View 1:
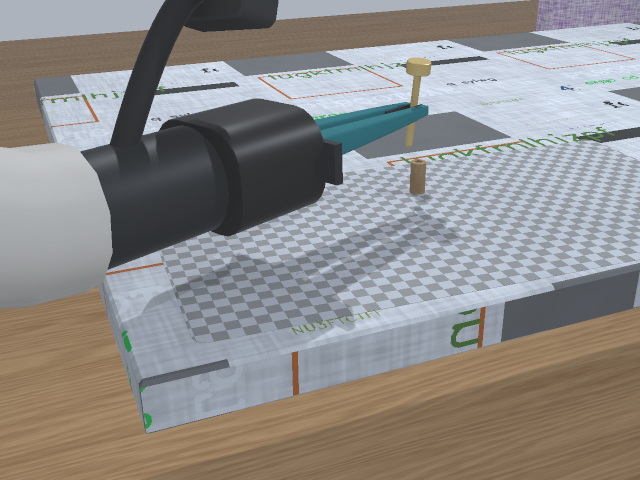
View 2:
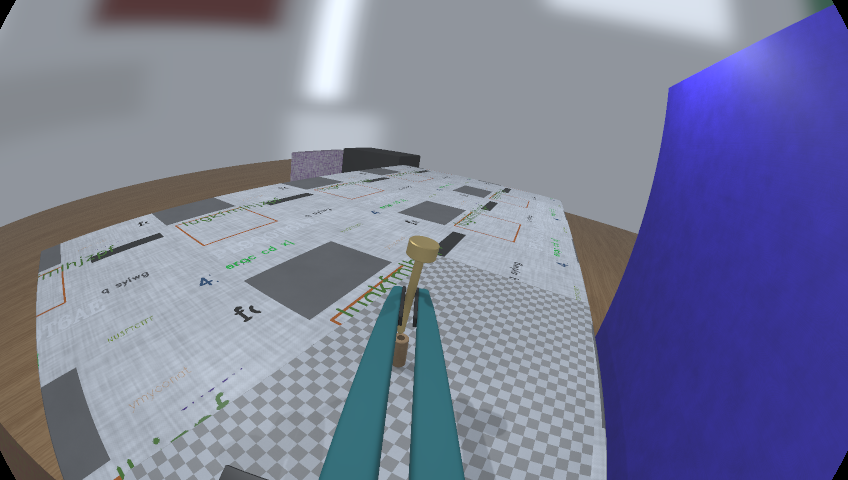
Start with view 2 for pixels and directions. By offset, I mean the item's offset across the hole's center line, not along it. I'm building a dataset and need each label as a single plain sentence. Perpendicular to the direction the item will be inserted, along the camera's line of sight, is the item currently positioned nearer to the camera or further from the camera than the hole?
It is positioned nearer to the camera.
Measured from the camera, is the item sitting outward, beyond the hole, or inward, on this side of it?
Inward
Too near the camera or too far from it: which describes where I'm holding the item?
Too near the camera.
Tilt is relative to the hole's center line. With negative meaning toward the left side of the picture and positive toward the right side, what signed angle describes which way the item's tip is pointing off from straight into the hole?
-6°
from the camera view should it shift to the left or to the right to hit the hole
to the right
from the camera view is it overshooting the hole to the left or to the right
to the left
